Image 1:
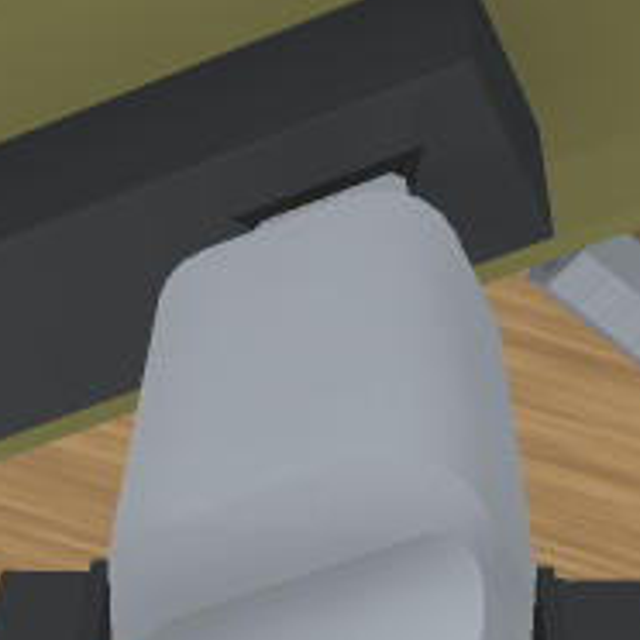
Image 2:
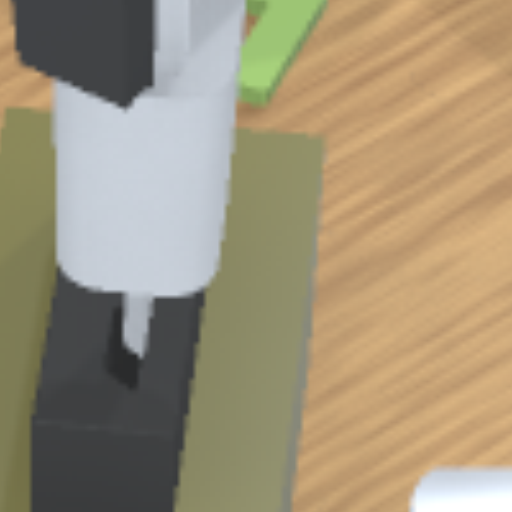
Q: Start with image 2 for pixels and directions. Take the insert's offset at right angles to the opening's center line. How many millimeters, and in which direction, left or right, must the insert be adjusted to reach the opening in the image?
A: 1.8 mm, left
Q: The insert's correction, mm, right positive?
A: -1.8 mm
